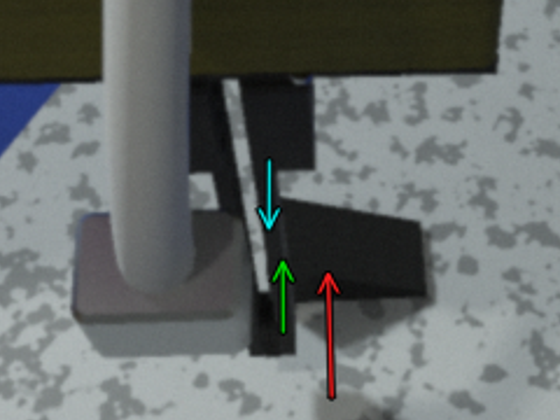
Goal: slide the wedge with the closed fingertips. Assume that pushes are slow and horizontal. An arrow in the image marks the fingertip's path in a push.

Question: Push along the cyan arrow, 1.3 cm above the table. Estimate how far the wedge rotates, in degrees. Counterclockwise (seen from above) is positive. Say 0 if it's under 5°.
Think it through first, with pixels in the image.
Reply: The push goes from (269, 160) to (269, 227).
In the image, it goes mostly down.
The center of mass is at (327, 252). Projected to the push's height, it's at (327, 243).
The push's line passes left of the center of mass.
Pushing down, left of the center of mass, turns it counterclockwise.
Answer: 20
